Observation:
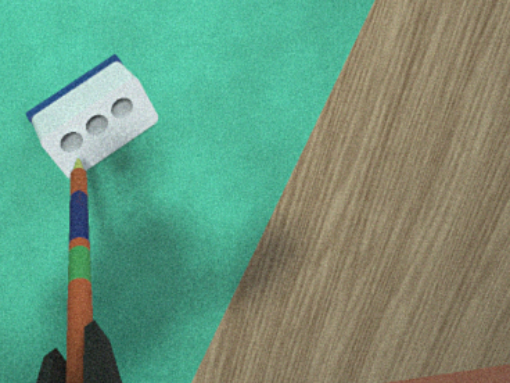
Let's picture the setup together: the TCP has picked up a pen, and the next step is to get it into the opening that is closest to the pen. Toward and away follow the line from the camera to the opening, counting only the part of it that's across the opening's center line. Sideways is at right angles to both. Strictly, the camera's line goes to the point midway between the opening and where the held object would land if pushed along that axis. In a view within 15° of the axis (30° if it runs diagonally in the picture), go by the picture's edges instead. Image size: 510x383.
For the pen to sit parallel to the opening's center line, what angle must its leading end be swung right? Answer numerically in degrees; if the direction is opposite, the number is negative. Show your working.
Leading end at (78,156)
50 mm back along its center line: (79,221)
If it were straight, that would be at (112,220)
The difference has a component of 29.8 px left
At about 2.51 px/mm, that's 29.8 / 2.51 = 11.9 mm
Its tail end leans asin(11.9 / 50) = 14° that way, so its leading end points right
So: -14
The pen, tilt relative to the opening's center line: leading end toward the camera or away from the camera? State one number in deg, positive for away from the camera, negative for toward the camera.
8
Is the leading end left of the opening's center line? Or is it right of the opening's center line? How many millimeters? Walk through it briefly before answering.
Leading end at (78,156), opening at (71,142)
Gap along the axis ≈ 14.7 mm
Pushed straight in, it lands at (70,141)
Its miss has a component of 0.7 px left
Scale that way ≈ 1.88 px/mm
Offset = 0.7 / 1.88 = 0.4 mm
So: Left, 0.4 mm
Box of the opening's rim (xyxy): [60, 131, 83, 152]
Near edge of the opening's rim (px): (67,133)
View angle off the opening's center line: 35°
